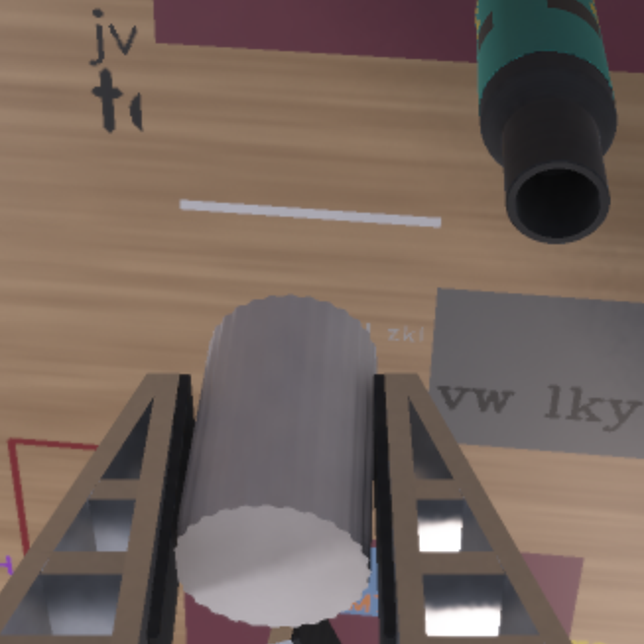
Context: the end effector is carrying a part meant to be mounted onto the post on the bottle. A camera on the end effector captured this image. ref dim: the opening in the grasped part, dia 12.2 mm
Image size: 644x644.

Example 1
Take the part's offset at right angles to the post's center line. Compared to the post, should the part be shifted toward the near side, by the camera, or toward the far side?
Toward the near side, 15.4 mm.
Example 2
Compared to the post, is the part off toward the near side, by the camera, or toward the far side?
Toward the far side, 15.4 mm.
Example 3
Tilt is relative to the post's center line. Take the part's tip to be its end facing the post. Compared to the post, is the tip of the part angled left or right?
Left.
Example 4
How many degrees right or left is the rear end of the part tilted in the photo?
2° right.
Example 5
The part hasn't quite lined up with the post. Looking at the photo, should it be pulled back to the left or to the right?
It should be pulled back to the right.
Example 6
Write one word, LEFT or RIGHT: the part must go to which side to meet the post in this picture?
RIGHT
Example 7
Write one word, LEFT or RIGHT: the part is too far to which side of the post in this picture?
LEFT
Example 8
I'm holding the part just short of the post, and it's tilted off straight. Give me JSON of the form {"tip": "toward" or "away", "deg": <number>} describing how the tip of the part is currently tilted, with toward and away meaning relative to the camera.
{"tip": "toward", "deg": 4}
